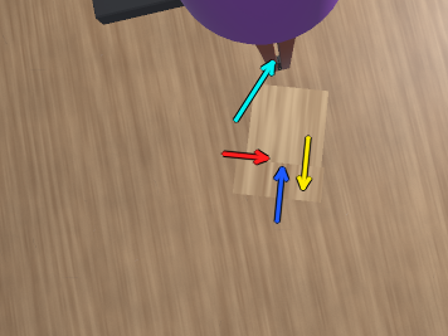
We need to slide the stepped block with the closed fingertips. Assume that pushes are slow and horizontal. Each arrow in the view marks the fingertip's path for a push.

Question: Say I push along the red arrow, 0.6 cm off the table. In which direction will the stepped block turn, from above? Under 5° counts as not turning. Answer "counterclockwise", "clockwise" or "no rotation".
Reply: no rotation
